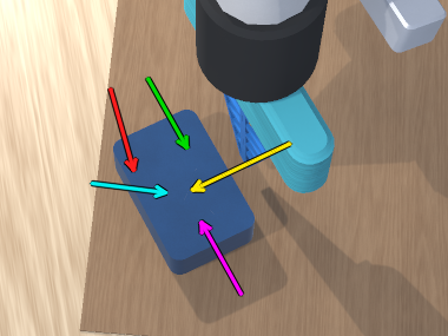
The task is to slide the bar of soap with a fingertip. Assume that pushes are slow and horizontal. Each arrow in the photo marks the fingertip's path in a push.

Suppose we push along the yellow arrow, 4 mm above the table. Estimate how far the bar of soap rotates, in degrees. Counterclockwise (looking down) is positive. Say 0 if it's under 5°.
0
